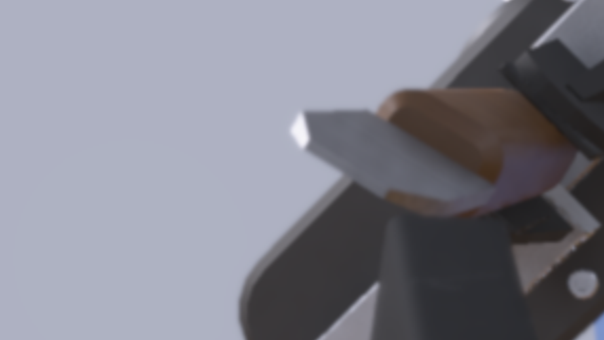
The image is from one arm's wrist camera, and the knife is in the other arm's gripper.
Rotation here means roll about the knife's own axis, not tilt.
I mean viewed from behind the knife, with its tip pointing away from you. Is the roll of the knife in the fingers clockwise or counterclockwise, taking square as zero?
Clockwise
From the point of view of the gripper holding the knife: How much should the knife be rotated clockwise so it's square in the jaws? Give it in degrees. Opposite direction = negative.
-14
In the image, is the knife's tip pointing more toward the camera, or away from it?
Toward
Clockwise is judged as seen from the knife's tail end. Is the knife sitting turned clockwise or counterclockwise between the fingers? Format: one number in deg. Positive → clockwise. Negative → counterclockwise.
14
